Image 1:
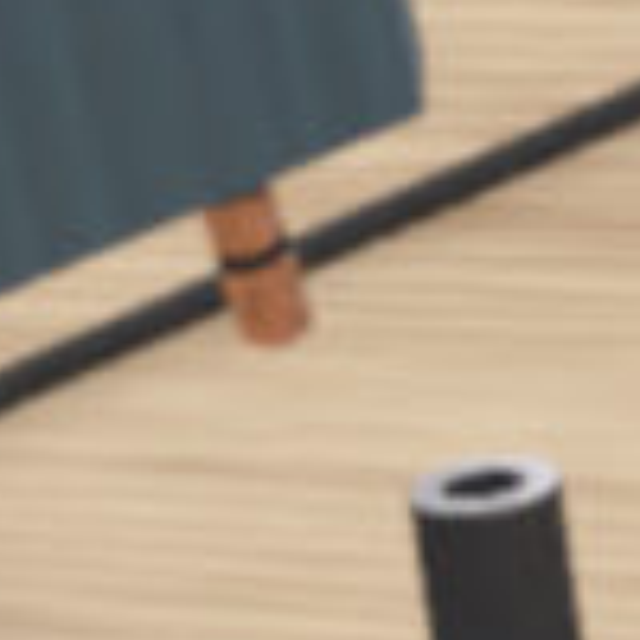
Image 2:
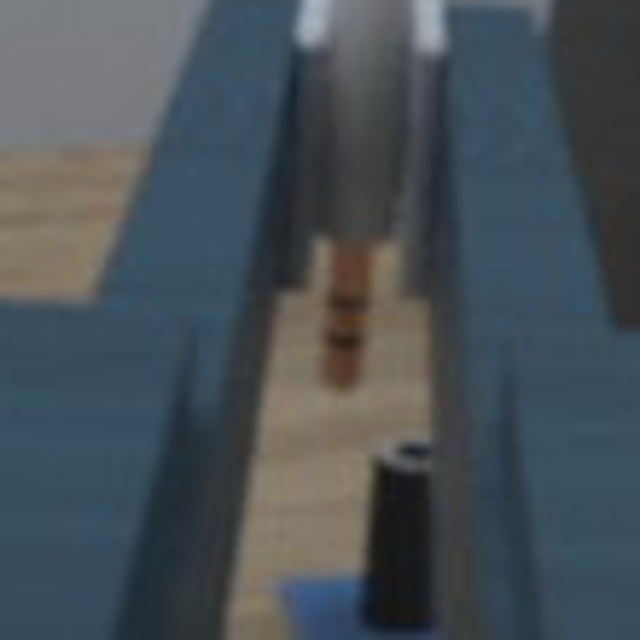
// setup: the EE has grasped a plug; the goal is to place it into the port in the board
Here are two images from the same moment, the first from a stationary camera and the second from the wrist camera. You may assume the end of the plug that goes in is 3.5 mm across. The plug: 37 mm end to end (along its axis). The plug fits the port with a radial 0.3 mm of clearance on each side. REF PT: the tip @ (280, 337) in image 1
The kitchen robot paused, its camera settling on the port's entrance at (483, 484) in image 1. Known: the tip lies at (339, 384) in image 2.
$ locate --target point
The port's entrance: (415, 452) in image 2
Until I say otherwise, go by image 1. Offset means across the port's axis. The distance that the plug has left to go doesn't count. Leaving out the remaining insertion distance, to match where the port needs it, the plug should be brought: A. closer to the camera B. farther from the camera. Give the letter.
A

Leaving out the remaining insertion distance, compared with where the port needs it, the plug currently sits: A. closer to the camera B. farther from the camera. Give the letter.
B

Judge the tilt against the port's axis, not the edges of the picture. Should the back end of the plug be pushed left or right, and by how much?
Right, 8°

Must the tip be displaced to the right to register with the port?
Yes
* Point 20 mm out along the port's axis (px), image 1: (423, 73)
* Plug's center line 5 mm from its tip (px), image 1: (250, 241)
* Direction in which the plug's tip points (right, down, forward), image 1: [0.27, 0.89, 0.38]
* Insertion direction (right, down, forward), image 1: [0.14, 0.95, 0.30]
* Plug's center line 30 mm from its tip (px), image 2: (373, 41)
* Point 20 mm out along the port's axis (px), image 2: (437, 224)
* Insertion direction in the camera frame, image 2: [-0.10, 0.99, 0.14]
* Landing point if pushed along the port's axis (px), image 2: (331, 471)
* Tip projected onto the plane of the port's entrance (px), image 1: (304, 488)

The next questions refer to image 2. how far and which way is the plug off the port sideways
7 mm left

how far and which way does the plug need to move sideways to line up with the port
7 mm right
